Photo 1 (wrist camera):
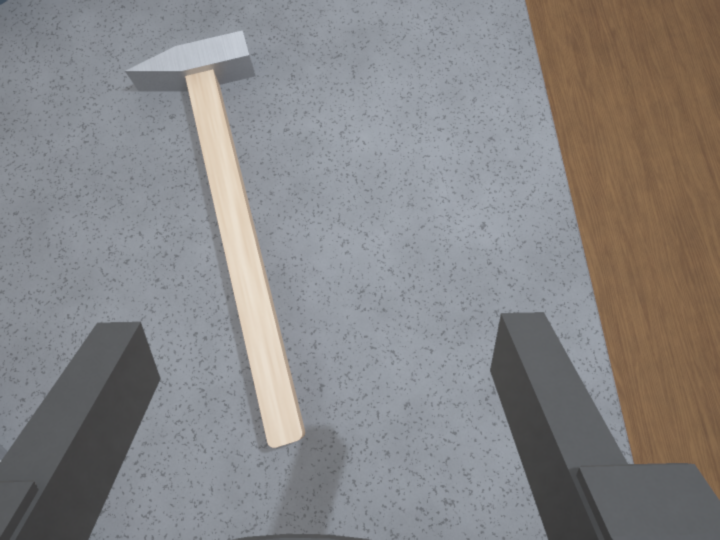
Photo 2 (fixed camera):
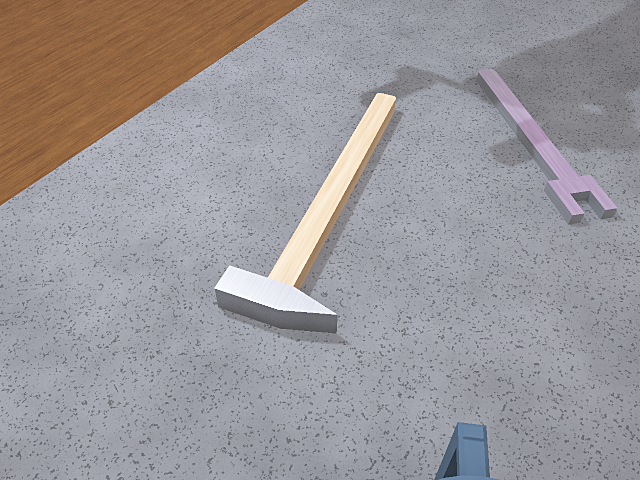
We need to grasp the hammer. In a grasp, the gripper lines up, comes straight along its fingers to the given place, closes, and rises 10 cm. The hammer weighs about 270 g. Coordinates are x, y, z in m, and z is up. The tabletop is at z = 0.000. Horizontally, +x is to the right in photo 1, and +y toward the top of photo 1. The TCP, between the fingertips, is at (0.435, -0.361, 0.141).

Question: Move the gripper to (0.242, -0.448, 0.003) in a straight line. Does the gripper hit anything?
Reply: Yes.
